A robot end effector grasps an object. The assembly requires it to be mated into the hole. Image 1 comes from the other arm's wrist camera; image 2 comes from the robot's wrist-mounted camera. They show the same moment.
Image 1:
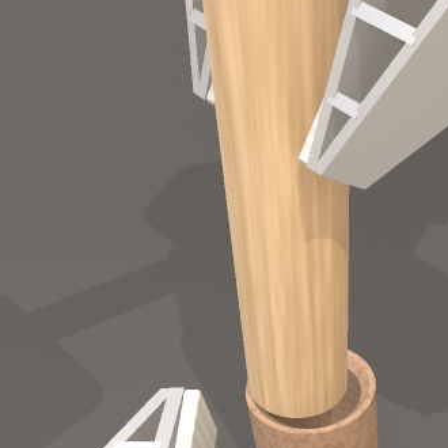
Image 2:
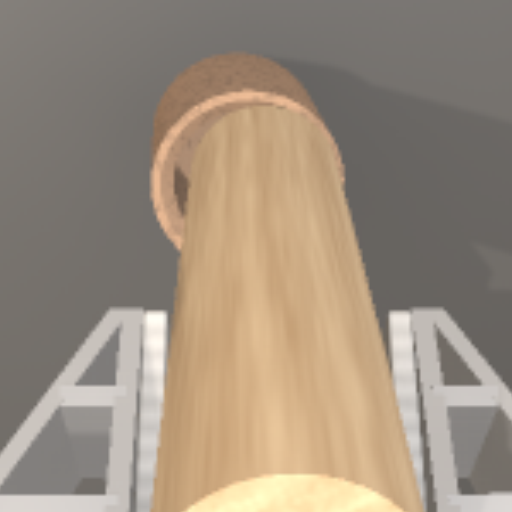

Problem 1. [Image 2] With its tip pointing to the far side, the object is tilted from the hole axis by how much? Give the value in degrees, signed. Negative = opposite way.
-1

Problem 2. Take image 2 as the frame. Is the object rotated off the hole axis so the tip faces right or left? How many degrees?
4° right
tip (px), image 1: (298, 381)
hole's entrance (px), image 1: (310, 386)
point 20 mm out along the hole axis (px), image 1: (302, 318)
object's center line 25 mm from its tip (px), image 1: (293, 296)
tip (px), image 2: (264, 176)
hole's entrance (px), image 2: (248, 185)
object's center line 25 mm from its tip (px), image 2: (268, 234)
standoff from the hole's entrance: 0.0009 m
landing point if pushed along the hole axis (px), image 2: (263, 174)
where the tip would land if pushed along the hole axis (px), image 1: (298, 384)

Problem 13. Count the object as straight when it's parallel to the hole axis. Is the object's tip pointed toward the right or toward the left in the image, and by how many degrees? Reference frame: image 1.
Toward the left, 3°

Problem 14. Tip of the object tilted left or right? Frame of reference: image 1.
Left

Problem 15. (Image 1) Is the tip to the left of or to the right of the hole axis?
left

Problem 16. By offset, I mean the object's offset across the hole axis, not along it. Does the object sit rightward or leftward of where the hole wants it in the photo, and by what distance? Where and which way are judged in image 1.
Leftward, 2.7 mm
